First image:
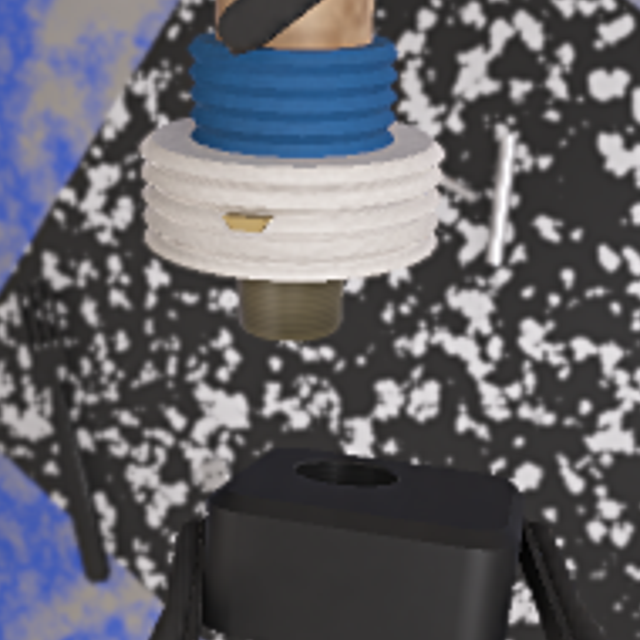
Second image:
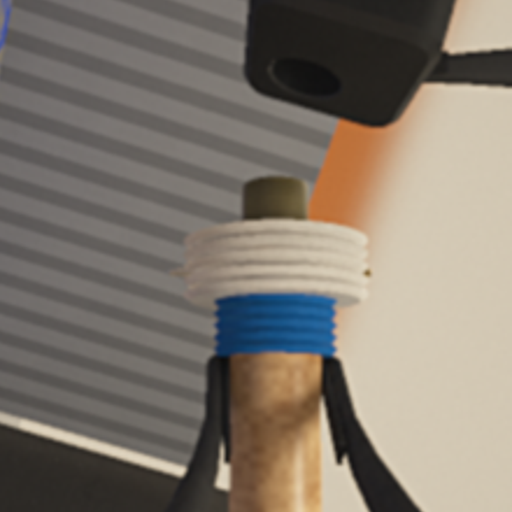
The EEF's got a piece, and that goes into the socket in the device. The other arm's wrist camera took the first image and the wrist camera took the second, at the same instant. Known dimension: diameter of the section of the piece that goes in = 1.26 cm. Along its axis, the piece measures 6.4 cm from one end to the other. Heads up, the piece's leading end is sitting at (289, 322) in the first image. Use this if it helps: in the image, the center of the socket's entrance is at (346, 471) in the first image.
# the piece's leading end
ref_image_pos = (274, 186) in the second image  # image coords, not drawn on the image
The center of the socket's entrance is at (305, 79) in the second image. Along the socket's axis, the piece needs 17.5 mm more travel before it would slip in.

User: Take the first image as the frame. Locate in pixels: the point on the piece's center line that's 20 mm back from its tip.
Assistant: (292, 153)
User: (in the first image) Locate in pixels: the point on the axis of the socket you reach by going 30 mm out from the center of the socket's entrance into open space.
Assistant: (371, 223)
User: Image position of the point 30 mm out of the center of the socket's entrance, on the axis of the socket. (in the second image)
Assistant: (256, 237)
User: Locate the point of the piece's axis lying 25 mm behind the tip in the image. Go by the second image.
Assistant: (275, 318)
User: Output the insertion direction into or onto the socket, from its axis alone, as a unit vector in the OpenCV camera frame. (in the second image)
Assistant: [0.29, -0.95, 0.13]
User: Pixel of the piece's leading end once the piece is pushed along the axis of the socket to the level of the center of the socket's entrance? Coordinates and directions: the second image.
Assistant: (301, 101)
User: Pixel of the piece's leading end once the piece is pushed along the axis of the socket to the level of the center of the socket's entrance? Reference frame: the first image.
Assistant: (278, 462)
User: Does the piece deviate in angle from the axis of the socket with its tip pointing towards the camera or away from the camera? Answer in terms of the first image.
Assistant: away
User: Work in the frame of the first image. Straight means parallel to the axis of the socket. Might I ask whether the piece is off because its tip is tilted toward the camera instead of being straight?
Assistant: No
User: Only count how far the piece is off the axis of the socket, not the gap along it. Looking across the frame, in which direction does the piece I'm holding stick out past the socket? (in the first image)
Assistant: To the left.
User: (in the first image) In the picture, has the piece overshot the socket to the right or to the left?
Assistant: It has overshot to the left.
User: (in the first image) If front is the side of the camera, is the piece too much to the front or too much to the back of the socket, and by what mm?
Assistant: Too much to the back, 2 mm.
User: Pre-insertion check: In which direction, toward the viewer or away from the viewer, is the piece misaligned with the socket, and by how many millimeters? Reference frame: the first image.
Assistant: Away from the viewer, 2 mm
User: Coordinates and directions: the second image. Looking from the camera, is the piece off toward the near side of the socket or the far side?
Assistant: Far side
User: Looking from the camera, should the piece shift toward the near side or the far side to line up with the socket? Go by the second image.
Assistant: Near side
